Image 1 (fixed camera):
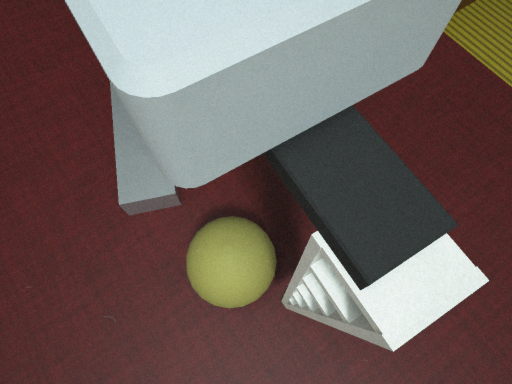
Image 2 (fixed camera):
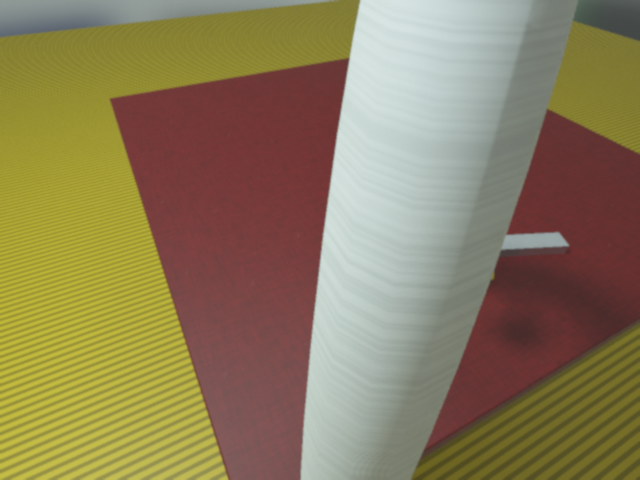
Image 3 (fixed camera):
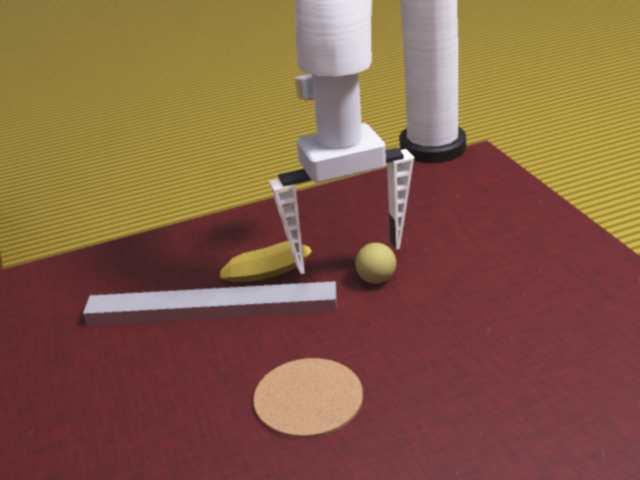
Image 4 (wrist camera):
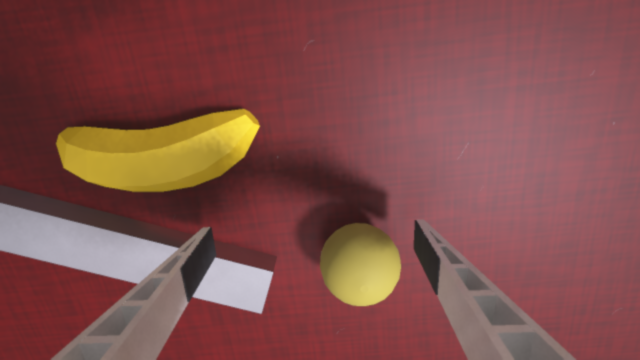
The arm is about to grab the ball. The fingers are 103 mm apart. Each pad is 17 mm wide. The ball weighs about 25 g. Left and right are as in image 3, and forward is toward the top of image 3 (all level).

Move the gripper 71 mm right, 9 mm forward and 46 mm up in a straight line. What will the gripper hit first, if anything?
Nothing
